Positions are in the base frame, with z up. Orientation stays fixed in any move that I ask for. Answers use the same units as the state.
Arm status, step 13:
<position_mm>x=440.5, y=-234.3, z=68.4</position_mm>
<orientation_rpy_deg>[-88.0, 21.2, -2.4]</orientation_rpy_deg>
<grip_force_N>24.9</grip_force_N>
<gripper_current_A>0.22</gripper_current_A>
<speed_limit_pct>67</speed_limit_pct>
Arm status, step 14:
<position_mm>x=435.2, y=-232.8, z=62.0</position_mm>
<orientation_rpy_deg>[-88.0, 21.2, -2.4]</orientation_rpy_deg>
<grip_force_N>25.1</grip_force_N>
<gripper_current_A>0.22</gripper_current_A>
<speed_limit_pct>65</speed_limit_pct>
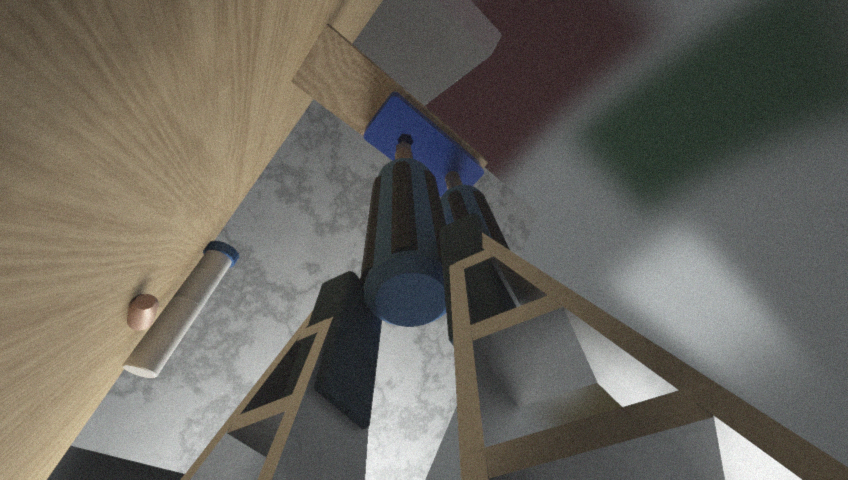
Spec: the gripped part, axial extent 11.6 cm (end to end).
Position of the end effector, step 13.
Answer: x=440.5, y=-234.3, z=68.4
